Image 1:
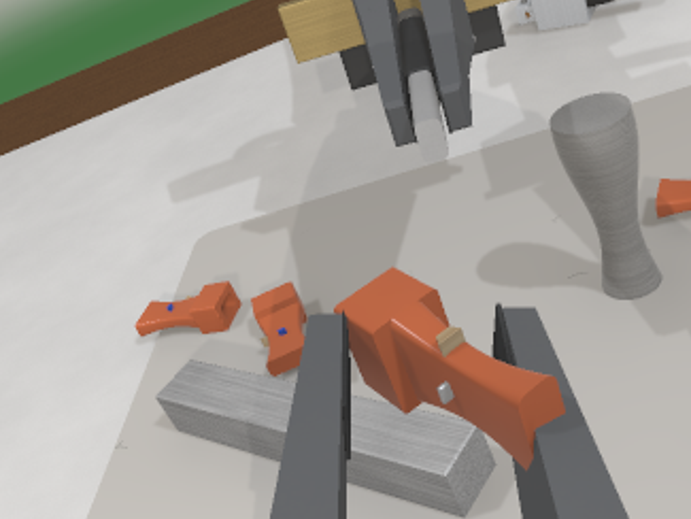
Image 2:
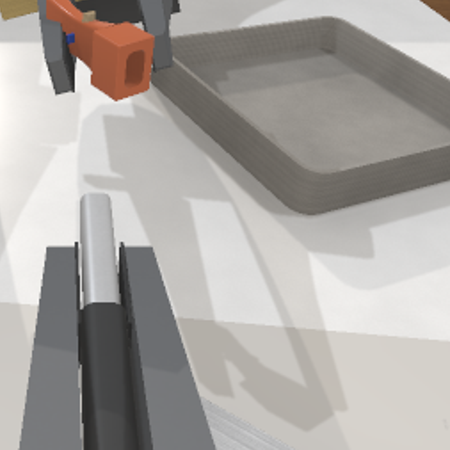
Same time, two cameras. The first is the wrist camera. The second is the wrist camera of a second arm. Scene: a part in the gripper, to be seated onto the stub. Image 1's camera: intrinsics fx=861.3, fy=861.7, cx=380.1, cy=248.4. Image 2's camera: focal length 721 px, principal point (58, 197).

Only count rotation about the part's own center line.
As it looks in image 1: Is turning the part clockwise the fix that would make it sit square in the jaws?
Yes
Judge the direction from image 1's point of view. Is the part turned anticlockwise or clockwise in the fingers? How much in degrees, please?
20° anticlockwise
